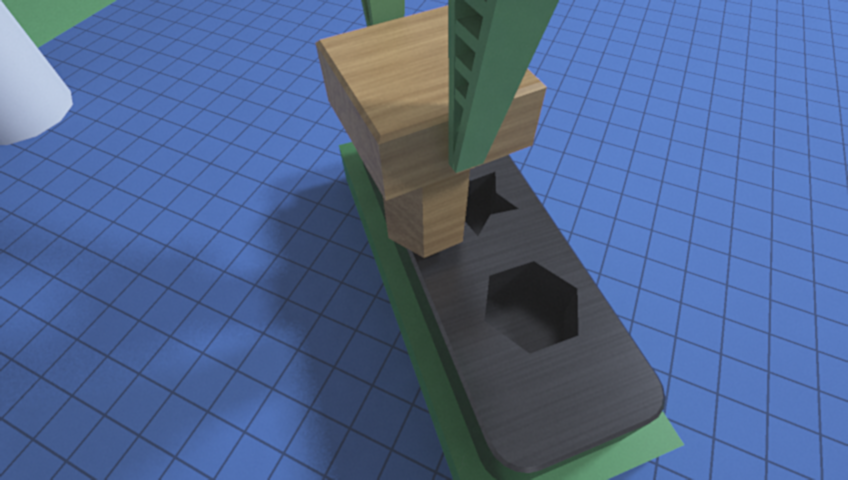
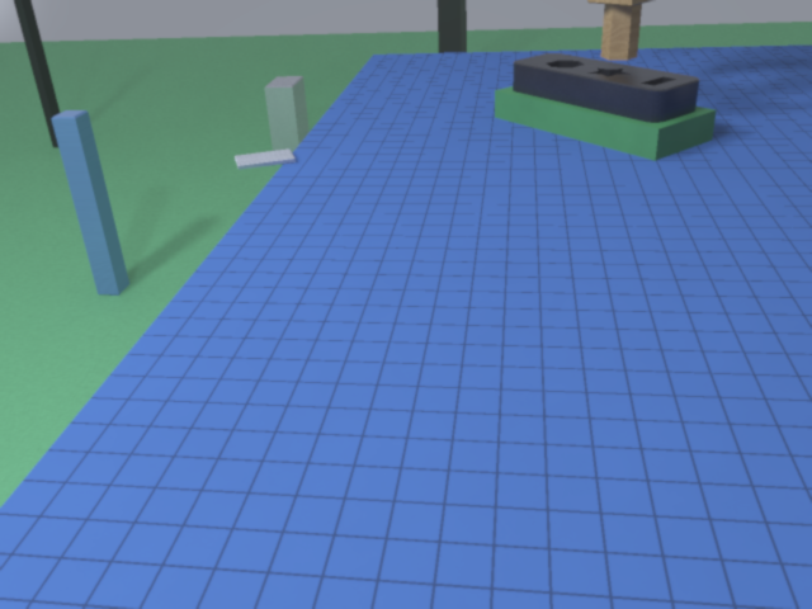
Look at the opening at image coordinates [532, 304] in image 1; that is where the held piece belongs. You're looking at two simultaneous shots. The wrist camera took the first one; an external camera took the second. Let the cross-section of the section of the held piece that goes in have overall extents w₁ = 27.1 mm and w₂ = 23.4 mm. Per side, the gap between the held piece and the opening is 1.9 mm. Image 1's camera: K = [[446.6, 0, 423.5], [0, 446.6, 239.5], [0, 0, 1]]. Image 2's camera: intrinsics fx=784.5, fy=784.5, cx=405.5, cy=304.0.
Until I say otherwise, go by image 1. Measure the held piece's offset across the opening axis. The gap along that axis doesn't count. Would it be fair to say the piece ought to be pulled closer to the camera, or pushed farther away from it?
pulled
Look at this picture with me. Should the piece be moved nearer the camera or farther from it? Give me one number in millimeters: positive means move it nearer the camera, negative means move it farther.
+19.4 mm
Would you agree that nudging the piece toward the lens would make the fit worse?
No
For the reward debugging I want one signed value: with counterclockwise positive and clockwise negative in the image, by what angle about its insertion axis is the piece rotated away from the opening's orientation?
6.2°
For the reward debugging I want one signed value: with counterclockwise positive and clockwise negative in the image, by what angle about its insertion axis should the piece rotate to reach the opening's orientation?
-6.2°
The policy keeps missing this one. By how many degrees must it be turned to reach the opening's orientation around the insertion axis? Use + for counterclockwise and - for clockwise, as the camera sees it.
-6.2°
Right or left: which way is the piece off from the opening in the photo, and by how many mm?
Left, 36.2 mm
